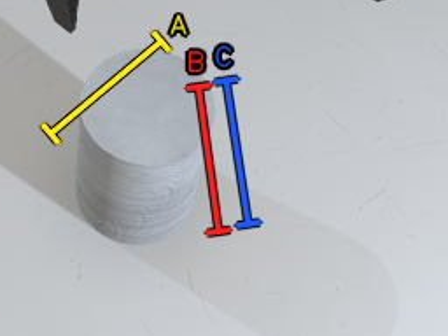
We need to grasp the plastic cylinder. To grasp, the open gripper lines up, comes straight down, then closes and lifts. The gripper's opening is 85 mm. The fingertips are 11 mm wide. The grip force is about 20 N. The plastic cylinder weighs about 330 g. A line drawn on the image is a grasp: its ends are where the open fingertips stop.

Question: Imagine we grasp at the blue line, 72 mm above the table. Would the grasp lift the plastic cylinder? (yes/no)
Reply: no
